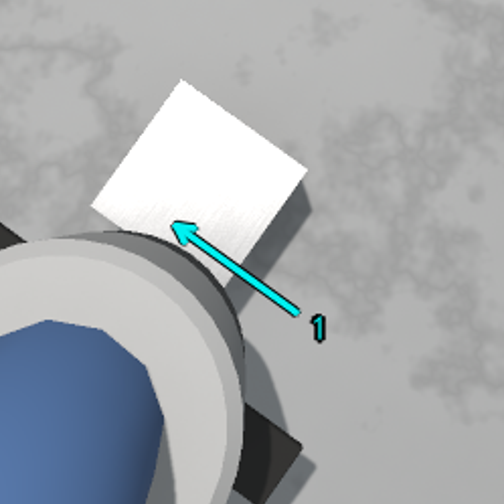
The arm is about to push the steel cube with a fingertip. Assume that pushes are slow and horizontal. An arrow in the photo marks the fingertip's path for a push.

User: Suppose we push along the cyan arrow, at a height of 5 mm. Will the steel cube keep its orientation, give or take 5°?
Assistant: No
